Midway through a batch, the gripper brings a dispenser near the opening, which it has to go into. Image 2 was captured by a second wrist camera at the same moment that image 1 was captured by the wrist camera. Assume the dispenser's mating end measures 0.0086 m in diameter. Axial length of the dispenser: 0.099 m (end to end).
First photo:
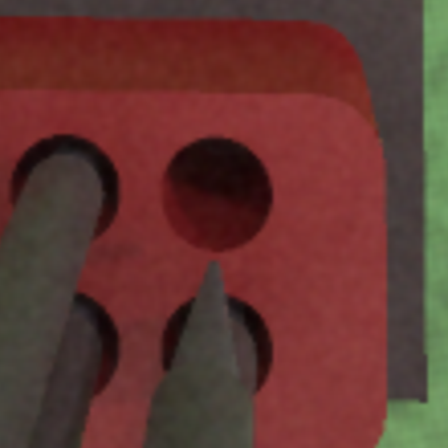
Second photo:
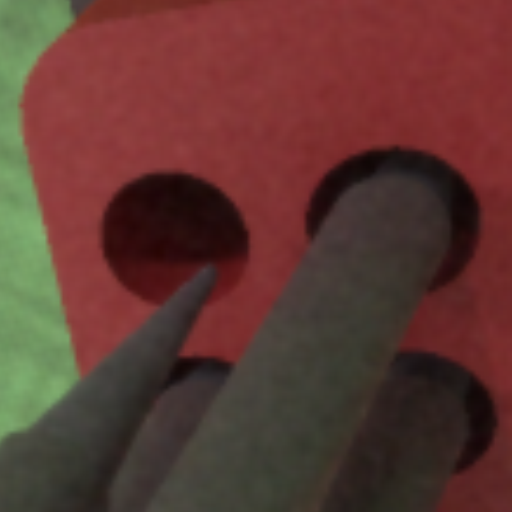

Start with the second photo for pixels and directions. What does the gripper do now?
Move the dispenser 4.6 mm left and 4.0 mm to the far side. Then slide it straight in.
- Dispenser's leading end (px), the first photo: (213, 267)
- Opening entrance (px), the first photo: (216, 194)
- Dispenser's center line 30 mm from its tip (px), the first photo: (203, 388)
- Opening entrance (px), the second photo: (173, 242)
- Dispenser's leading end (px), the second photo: (210, 274)
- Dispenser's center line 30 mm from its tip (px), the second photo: (76, 447)
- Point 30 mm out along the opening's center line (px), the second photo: (55, 401)
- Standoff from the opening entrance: 7.4 mm
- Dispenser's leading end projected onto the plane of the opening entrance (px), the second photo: (235, 237)
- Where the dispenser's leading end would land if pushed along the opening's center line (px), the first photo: (216, 241)
